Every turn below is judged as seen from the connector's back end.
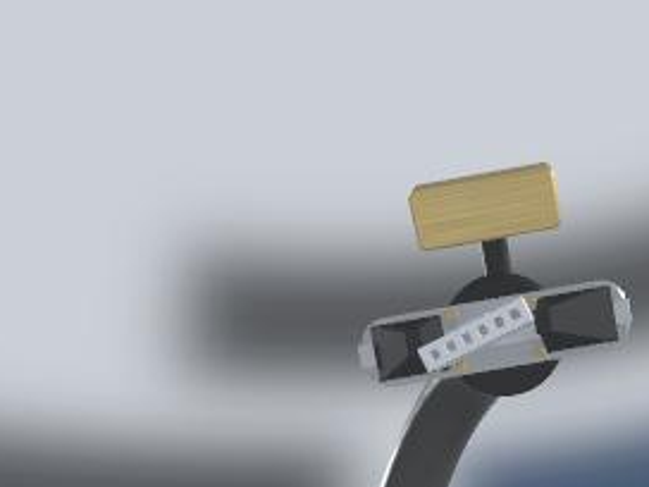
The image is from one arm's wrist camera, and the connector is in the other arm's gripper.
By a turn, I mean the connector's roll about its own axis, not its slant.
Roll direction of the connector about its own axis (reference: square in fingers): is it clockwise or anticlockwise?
clockwise
